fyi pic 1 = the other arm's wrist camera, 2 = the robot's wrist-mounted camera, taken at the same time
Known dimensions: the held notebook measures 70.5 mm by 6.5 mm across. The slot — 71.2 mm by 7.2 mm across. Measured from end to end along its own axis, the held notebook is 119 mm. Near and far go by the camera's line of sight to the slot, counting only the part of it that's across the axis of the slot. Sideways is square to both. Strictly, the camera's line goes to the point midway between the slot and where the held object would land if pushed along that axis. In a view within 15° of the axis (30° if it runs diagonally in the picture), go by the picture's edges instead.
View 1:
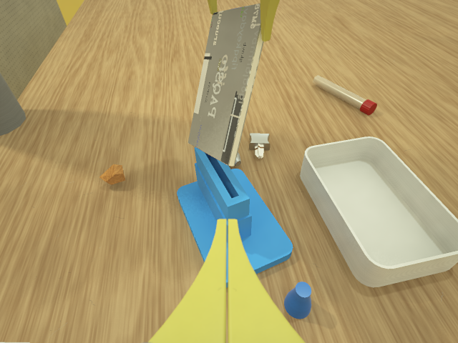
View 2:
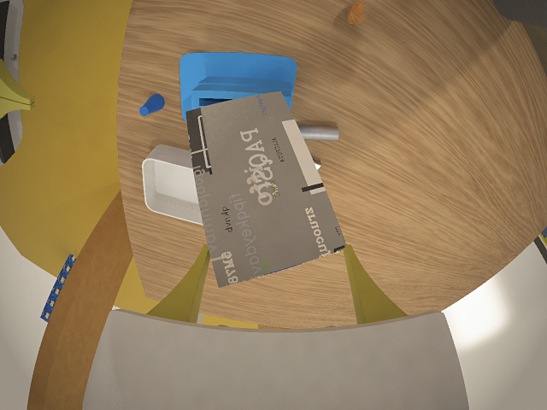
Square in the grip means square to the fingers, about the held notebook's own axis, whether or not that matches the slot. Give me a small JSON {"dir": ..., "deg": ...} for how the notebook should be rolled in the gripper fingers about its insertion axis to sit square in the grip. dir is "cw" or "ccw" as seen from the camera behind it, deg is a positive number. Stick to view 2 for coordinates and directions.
{"dir": "ccw", "deg": 5}
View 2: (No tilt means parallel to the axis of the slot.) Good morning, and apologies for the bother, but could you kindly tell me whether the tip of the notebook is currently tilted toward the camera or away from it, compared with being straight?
Toward
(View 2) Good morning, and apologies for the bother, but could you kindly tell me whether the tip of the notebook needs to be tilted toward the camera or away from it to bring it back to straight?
Away
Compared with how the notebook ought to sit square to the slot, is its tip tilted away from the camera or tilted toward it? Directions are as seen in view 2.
Toward it
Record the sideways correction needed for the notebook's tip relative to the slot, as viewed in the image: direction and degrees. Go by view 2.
Right, 31°
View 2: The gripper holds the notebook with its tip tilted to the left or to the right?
The tip is tilted to the left.
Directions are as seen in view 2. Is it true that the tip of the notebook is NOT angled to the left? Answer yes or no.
no
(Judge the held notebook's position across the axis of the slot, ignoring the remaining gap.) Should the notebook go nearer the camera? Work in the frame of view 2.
No
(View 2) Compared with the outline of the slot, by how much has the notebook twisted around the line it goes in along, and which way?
Anticlockwise, 7°.
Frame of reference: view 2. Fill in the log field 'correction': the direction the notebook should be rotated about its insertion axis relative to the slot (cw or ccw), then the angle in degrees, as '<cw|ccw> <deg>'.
cw 7
